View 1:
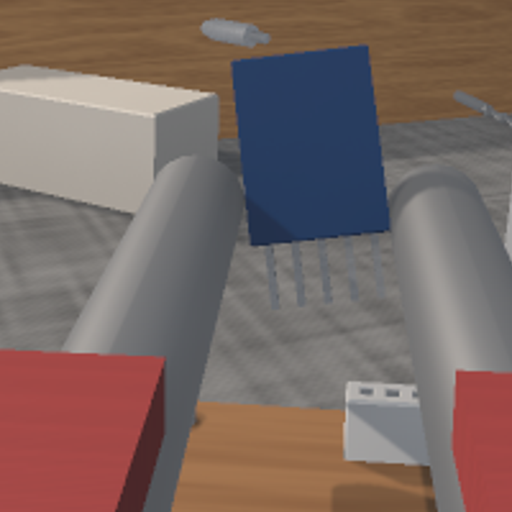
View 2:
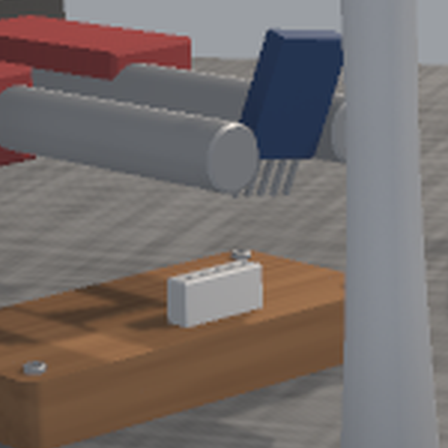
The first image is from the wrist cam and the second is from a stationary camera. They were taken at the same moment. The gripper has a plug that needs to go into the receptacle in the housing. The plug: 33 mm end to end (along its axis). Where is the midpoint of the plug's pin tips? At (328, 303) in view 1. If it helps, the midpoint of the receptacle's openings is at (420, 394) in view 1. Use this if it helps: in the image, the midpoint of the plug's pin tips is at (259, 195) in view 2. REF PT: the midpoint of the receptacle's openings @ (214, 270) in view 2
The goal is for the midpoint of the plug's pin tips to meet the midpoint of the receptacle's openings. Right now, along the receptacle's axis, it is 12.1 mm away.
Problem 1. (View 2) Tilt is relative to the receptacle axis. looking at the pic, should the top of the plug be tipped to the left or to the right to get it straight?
left
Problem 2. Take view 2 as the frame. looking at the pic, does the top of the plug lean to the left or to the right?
right
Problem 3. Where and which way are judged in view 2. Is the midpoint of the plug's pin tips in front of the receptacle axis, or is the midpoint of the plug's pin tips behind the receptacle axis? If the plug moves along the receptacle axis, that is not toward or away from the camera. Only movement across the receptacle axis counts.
behind
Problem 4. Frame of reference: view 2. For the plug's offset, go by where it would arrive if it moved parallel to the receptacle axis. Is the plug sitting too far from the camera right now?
Yes
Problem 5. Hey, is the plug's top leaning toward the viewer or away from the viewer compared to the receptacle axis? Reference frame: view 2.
toward
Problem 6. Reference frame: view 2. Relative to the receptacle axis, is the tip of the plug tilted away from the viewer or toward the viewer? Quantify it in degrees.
away, 6°
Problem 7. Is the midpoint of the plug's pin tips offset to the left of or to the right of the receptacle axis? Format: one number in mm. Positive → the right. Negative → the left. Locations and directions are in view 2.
9.1
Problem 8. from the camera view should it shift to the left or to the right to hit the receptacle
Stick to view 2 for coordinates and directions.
to the left
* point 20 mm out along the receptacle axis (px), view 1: (427, 250)
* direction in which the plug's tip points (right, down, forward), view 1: [0.11, 0.98, -0.15]
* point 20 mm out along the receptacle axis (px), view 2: (210, 165)
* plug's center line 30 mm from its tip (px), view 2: (305, 49)
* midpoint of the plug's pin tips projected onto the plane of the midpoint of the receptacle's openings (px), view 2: (261, 258)
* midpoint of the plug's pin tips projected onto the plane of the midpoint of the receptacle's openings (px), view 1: (325, 389)
